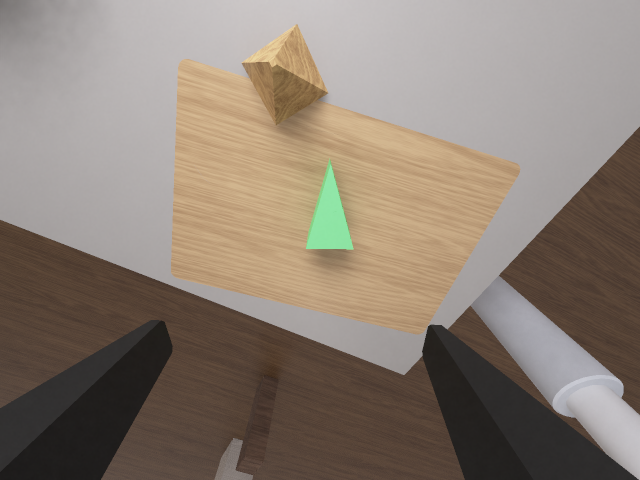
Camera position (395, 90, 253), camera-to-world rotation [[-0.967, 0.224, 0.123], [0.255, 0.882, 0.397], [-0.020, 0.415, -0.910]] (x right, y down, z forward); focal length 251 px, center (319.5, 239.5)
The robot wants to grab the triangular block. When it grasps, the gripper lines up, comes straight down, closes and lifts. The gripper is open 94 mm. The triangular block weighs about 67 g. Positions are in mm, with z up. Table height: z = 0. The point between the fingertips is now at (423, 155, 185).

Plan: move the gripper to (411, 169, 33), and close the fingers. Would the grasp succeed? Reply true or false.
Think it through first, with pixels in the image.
Open fingertips: (279, 220) and (380, 221)
Their height above the table: 33 mm
Way in: clear.
The fingers overlap it by 10 mm from their tips.
Width at the pads: 35 mm
Once gripped, the pads press on it about 15° from head-on.
Weight: about 67 g
Center of mass: (329, 215), 1 mm horizontally from the middle of where it's gripped
The pads can hold that.
Answer: true
